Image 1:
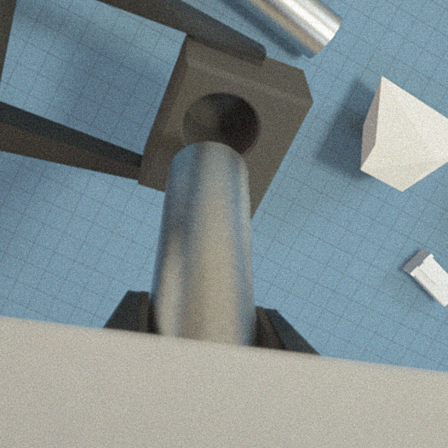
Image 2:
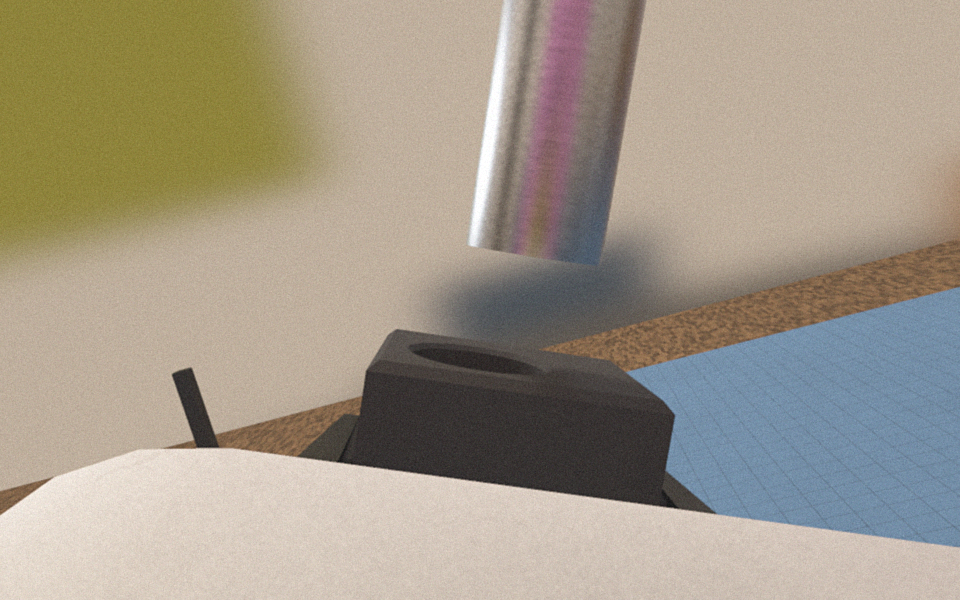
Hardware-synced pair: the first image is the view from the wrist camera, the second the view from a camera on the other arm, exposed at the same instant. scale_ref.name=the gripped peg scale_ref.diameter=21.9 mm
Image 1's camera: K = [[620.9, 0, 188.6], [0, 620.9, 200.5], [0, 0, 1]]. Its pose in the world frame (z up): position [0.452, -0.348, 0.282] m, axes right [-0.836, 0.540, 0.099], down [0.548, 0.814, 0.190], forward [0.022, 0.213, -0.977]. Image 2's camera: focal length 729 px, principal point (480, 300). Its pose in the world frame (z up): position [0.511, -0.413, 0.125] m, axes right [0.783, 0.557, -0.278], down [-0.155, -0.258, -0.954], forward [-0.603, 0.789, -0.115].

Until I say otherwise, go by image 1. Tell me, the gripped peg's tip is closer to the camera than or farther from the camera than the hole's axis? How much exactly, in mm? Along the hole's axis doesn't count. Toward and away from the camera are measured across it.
Farther, 4.8 mm
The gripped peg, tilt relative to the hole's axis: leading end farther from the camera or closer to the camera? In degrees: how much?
Farther, 0.5 degrees
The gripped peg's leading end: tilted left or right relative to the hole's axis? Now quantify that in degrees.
Right, 1.3 degrees
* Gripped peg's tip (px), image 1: (207, 176)
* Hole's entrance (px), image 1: (220, 129)
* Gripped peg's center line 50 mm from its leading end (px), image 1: (201, 306)
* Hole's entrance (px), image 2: (479, 357)
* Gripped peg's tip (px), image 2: (532, 254)
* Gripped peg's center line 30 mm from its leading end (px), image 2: (563, 64)
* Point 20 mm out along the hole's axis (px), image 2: (498, 236)
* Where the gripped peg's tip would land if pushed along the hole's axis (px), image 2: (515, 364)
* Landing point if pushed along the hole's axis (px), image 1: (208, 143)
